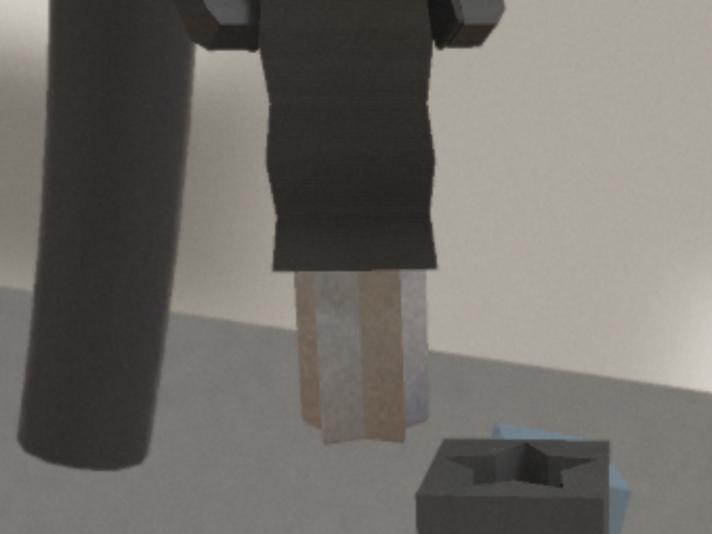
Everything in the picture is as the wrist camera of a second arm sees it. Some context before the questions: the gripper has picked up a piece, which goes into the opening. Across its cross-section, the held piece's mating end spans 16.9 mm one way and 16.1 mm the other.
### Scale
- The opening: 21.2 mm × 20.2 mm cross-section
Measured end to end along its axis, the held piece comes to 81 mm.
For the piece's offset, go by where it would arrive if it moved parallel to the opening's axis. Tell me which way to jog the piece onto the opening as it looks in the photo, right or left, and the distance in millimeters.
Right, 20.1 millimeters
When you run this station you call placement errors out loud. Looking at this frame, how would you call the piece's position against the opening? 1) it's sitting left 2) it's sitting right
1
